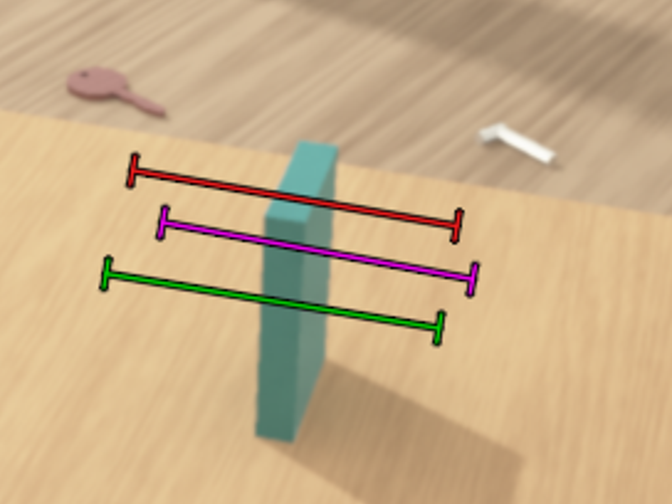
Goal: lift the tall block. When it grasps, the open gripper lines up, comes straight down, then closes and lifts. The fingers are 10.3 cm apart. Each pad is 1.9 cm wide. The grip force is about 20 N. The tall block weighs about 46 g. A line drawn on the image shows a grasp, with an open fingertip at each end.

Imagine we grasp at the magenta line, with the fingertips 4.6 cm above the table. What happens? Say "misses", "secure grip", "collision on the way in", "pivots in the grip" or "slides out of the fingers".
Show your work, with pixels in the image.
Open fingertips: (162, 222) and (472, 279)
Way in: clear.
The fingers overlap it by 3.5 cm from their tips.
Width at the pads: 1.2 cm
Once gripped, the pads press on it head-on.
Weight: about 46 g
Center of mass: (296, 291), 1.9 cm horizontally from the middle of where it's gripped
The pads can hold that.
Answer: secure grip
